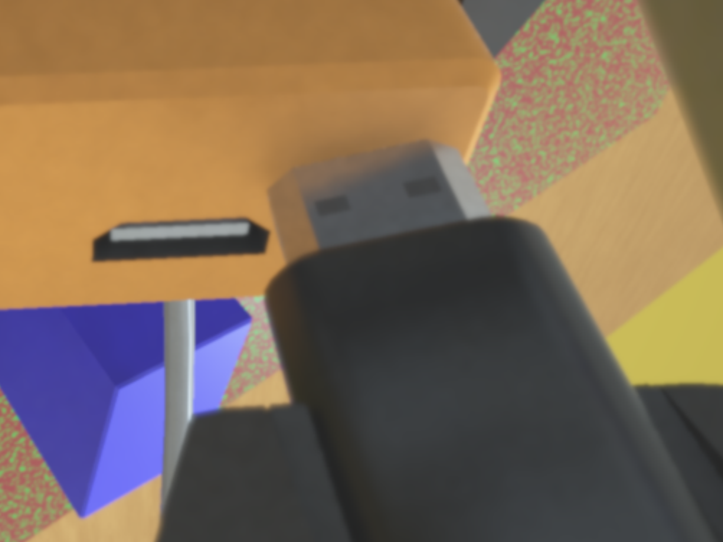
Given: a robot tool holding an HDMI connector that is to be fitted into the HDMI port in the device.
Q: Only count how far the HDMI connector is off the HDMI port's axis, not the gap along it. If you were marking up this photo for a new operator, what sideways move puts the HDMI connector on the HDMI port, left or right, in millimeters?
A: Left, 14.5 mm
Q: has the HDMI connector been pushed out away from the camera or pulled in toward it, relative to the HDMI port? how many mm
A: pulled in toward the camera, 4.9 mm
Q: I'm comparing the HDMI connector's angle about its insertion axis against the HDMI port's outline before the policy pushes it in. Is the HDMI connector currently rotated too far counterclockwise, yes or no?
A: Yes.
